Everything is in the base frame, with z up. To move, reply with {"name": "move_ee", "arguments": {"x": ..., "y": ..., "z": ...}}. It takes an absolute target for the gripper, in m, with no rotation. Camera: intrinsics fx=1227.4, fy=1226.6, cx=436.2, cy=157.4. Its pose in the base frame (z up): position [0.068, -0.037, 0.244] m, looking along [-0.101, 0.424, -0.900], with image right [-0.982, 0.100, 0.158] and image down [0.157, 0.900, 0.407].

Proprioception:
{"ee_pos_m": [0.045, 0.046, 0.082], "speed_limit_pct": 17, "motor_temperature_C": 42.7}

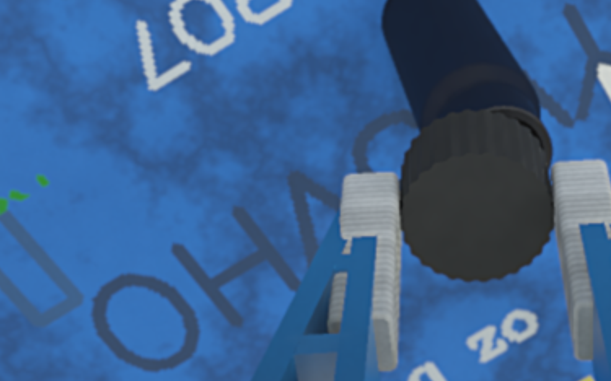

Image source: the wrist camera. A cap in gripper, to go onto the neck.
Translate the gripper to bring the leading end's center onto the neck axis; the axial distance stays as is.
{"name": "move_ee", "arguments": {"x": 0.040, "y": 0.046, "z": 0.082}}

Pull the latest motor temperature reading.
42.7 C

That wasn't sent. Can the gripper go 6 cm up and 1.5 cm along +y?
{"name": "move_ee", "arguments": {"x": 0.045, "y": 0.061, "z": 0.142}}
